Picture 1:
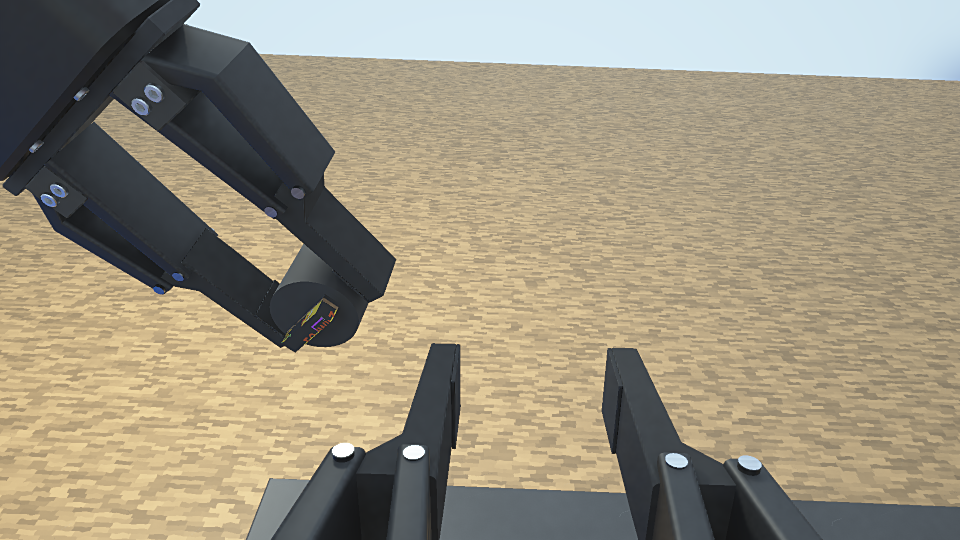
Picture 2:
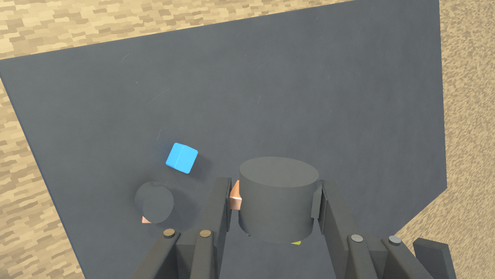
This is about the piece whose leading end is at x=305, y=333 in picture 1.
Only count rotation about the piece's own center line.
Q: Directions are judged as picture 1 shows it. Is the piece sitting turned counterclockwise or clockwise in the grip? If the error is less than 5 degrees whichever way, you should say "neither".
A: Counterclockwise

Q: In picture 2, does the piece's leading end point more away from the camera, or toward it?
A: Away
